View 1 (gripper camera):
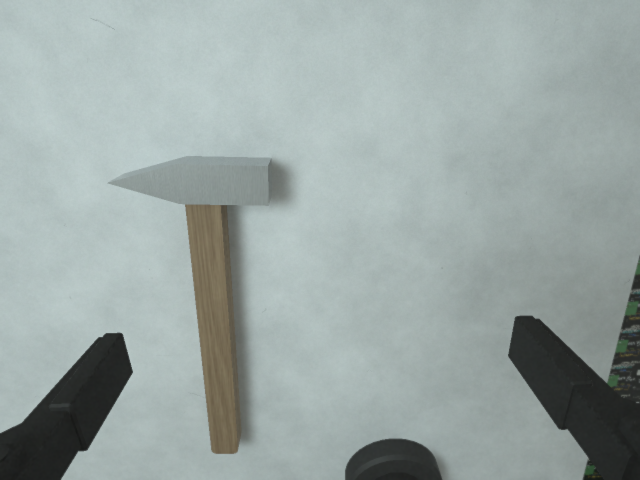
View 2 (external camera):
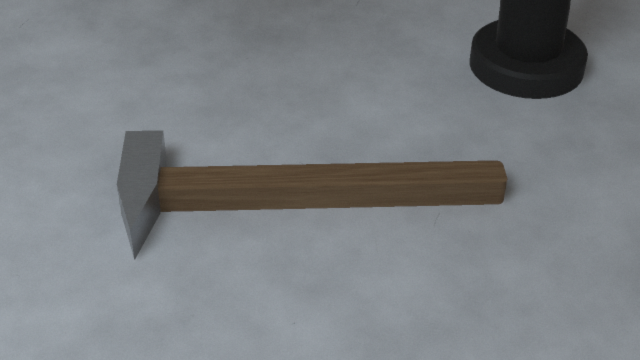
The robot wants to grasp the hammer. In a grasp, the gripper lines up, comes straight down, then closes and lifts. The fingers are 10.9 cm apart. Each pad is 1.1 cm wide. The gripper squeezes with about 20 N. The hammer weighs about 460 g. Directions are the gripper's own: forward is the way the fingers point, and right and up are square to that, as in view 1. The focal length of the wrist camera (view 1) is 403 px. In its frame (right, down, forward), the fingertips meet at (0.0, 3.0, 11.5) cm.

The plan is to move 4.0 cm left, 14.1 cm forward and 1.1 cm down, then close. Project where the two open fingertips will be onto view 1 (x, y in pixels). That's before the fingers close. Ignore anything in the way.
(162, 223) and (338, 216)

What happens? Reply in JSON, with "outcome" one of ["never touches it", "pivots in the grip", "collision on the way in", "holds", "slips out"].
{"outcome": "never touches it"}
